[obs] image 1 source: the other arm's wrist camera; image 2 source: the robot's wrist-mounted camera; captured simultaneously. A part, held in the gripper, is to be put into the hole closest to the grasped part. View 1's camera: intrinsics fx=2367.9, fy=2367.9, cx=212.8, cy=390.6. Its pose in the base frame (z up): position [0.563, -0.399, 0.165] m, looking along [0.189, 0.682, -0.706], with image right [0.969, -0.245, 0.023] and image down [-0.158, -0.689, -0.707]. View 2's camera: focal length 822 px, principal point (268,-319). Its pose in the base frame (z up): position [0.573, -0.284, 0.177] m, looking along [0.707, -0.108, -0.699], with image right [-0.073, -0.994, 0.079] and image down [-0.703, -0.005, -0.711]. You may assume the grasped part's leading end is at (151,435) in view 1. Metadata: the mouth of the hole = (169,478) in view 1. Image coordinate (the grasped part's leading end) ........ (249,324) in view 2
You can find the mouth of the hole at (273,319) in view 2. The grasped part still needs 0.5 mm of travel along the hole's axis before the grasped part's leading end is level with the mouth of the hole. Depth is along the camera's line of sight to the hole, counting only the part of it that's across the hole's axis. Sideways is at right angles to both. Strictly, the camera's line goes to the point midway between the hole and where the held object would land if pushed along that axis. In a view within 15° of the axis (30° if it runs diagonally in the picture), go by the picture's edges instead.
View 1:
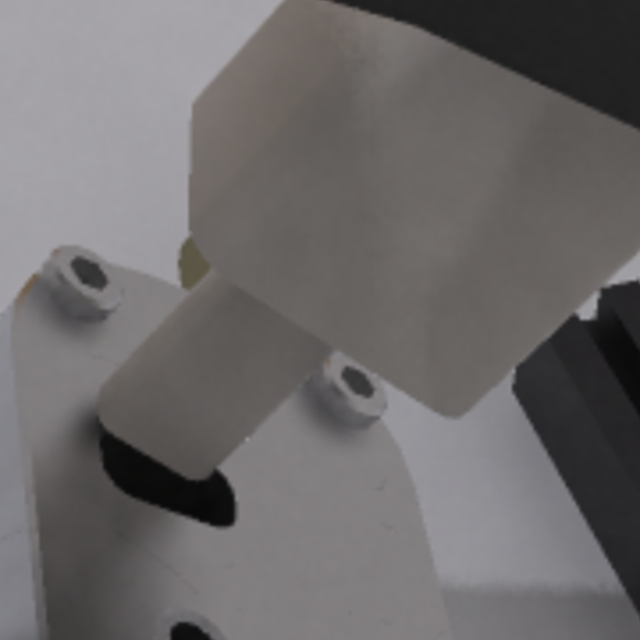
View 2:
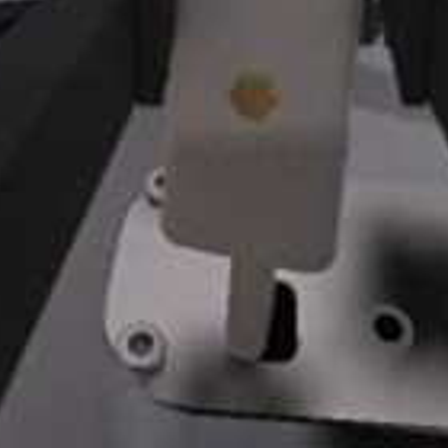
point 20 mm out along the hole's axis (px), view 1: (347,277)
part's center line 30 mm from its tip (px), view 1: (451,127)
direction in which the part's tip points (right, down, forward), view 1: [-0.61, 0.62, 0.49]
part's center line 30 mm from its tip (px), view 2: (267,94)
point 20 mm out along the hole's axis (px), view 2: (289,180)
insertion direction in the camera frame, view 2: [-0.09, 0.97, 0.20]
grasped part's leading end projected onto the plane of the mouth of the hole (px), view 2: (248,328)
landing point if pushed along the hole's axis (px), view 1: (147,439)
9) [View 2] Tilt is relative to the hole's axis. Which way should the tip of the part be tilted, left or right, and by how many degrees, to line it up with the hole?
Left, 2 degrees
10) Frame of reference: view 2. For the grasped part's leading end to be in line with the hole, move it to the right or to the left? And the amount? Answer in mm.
right, 2.8 mm
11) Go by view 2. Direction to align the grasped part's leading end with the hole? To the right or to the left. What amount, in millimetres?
right, 2.8 mm
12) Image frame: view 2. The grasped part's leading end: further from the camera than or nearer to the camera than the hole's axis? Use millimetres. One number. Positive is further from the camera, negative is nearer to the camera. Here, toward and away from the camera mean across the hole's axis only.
-1.6
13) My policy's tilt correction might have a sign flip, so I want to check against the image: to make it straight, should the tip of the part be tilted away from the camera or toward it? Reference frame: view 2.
The tip should be tilted away from the camera.
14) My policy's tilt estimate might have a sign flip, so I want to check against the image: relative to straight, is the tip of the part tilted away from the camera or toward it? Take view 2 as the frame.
The tip is tilted toward the camera.
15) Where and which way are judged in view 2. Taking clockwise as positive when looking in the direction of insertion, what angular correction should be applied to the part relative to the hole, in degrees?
-11°
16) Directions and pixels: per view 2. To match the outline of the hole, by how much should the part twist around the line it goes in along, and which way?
Anticlockwise, 11°.
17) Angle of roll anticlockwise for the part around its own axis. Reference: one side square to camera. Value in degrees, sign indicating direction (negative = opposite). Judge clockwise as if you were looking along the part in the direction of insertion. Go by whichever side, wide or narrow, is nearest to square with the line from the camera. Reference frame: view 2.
-7
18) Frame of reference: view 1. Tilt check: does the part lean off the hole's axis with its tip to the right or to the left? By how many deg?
left, 3°
